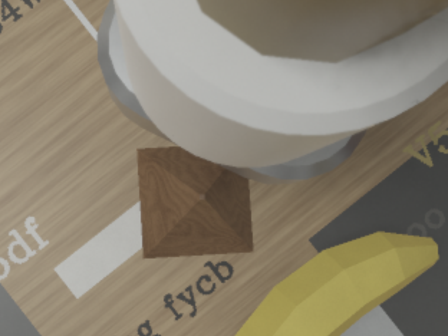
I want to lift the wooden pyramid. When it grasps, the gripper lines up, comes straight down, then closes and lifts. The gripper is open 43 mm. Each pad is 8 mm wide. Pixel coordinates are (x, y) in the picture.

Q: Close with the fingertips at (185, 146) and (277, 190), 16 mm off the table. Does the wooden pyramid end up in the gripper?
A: No
